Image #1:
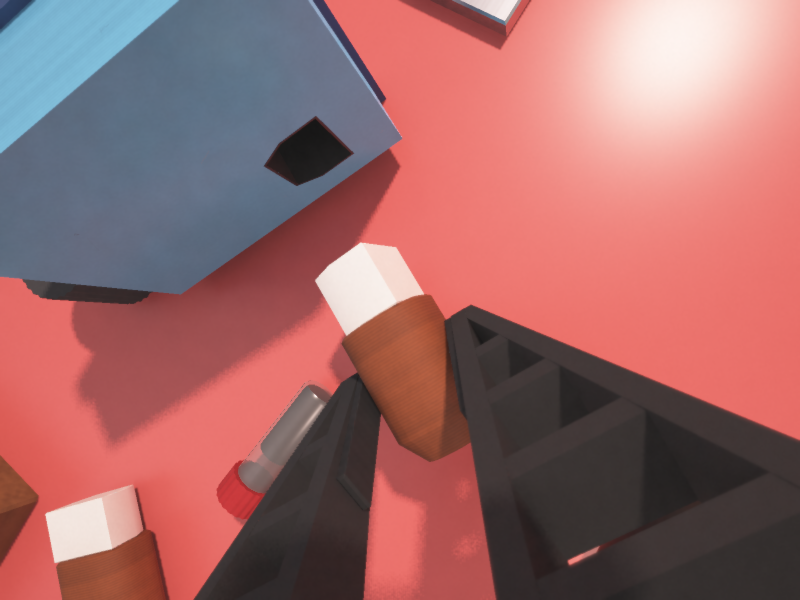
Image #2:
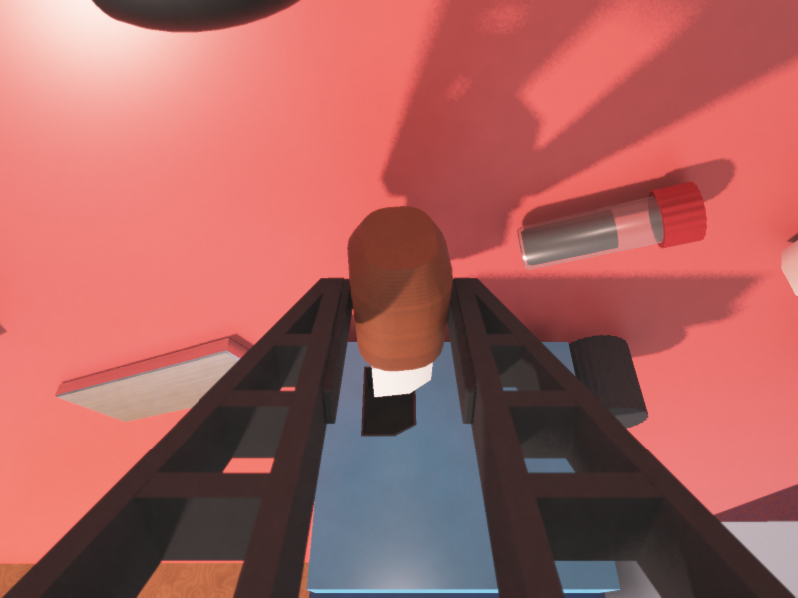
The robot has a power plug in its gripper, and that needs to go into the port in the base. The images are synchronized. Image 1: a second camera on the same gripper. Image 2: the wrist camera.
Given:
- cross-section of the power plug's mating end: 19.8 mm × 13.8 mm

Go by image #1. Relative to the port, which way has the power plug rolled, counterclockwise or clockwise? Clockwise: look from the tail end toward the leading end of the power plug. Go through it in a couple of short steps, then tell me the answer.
Across its leading end, its midline runs from (330, 279) to (380, 244)
Matched to the port, that would run from (328, 279) to (381, 244)
So it's rolled about 7° counterclockwise
Answer: counterclockwise

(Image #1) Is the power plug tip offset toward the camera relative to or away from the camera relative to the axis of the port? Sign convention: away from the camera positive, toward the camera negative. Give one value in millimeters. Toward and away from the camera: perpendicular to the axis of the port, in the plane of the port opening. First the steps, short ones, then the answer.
Image #1: leading end at (354, 262), port at (308, 156)
Image #2: leading end at (398, 357), port at (389, 399)
Let g be the gap along the axis, d the offset away from image #1's camera, and s the offset to the right in image #1
s ≈ -2.7 mm
In image #1 it looks 23.1 mm out along the axis: 0.87 g + 0.49 d + 0.01 s = 23.1
In image #2 it looks 10.1 mm out along the axis: 0.37 g + 0.89 d + 0.26 s = 10.1
Solving: g = 25.8 mm, d = 1.4 mm
Answer: +1.4

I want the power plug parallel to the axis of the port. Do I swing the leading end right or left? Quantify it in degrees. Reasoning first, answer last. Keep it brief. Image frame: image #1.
Leading end at (354, 262)
30 mm back along its center line: (426, 384)
If it were straight, that would be at (424, 386)
The difference has a component of 2.0 px right
At about 4.89 px/mm, that's 2.0 / 4.89 = 0.4 mm
Its tail end leans asin(0.4 / 30) = 1° that way, so its leading end points left
Answer: right, 1 degree

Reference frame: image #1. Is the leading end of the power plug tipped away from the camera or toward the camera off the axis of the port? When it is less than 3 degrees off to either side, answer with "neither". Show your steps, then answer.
If it were straight, the power plug would be seen about 73° from end-on
It's seen about 77° from end-on
Its tail end leans 77 - 73 = 4° away from the camera, so its leading end points toward the camera
Answer: toward

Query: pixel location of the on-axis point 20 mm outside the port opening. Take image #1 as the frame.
(351, 231)

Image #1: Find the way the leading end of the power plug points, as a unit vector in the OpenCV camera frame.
[-0.51, -0.85, 0.12]

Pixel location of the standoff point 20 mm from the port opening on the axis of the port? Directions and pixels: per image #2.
(387, 370)

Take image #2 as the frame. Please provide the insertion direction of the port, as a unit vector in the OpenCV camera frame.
[0.00, 0.55, 0.83]

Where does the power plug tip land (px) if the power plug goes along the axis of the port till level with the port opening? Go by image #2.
(399, 397)

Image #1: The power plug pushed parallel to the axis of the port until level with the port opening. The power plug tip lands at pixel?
(299, 165)
